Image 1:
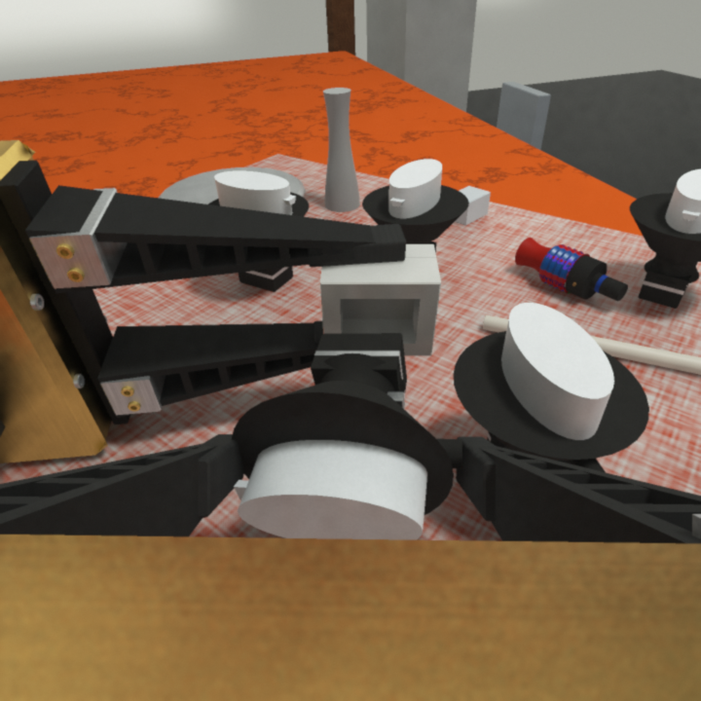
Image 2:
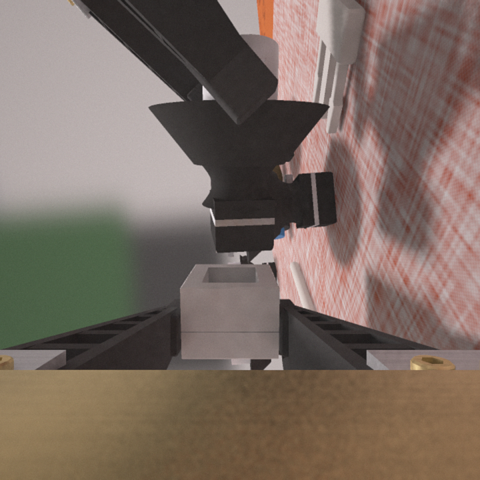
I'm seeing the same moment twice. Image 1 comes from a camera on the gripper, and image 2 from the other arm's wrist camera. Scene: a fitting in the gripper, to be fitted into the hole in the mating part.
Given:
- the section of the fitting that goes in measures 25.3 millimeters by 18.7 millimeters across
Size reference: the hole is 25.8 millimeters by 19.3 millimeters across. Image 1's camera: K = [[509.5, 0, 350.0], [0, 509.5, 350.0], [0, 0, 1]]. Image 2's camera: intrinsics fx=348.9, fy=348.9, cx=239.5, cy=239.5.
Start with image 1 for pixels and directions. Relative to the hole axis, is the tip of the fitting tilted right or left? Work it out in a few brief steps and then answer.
Tip at (366, 354)
50 mm back along its center line: (334, 488)
If it were straight, that would be at (366, 491)
The difference has a component of 31.9 px left
At about 4.01 px/mm, that's 31.9 / 4.01 = 8.0 mm
Its back end leans asin(8.0 / 50) = 9° that way, so its tip points right
So: right

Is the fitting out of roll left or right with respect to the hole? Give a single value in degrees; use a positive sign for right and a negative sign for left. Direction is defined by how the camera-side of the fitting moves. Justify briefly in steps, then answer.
Across its tip, its midline runs from (330, 354) to (403, 354)
Matched to the hole, that would run from (329, 350) to (403, 358)
So it's rolled about 8° left
So: -8

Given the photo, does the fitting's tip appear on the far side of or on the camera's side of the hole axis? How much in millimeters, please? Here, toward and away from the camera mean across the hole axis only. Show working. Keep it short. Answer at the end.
Image 1: tip at (366, 354), hole at (379, 322)
Image 2: tip at (239, 241), hole at (231, 274)
Let g be the gap along the axis, d the offset away from image 1's camera, and s the offset to the right in image 1
s ≈ -4.5 mm
In image 1 it looks 10.3 mm out along the axis: 0.63 g + 0.78 d + 0.02 s = 10.3
In image 2 it looks 11.5 mm out along the axis: 0.98 g + 0.22 s = 11.5
Solving: g = 12.7 mm, d = 3.0 mm
So: far side, 3.0 mm

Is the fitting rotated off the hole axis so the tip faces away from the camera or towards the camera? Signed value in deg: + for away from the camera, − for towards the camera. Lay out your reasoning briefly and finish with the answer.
If it were straight, the fitting would be seen about 43° from end-on
It's seen about 43° from end-on
Its back end leans 43 - 43 = 0°
So: 0

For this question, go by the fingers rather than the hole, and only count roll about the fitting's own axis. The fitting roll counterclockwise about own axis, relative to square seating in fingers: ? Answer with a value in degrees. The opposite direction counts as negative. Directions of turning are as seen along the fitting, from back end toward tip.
8
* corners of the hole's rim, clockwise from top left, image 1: (340, 298), (420, 299), (415, 343), (341, 343)
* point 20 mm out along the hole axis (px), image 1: (380, 363)
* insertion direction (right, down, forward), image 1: [0.02, -0.67, 0.74]
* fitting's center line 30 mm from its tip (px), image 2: (239, 154)
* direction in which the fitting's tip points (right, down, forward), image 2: [0.00, 0.96, 0.28]
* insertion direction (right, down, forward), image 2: [0.00, 0.99, 0.12]
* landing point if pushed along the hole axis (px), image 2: (239, 276)
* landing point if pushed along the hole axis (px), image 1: (365, 328)

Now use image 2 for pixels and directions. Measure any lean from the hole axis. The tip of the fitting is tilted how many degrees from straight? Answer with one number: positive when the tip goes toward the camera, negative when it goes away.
-9°

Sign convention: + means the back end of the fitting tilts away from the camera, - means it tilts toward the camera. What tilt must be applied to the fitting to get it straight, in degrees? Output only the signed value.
+9
